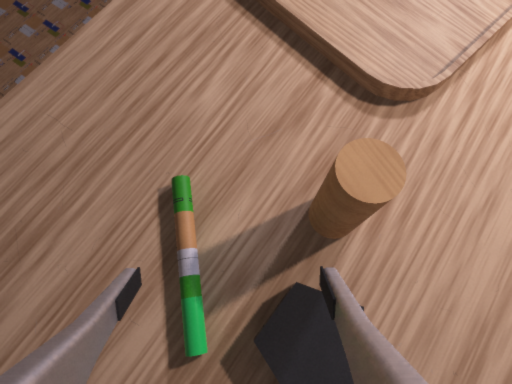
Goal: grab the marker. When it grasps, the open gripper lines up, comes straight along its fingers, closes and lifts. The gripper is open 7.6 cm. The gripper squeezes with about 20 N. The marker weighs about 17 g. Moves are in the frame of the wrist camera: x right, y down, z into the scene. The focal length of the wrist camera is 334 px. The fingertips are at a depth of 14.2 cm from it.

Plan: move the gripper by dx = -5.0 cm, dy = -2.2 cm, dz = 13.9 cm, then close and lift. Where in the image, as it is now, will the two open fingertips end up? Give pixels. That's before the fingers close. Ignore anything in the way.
(138, 207) and (228, 207)

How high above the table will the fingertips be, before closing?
0.9 cm

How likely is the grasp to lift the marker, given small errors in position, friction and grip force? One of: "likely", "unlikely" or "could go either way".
likely
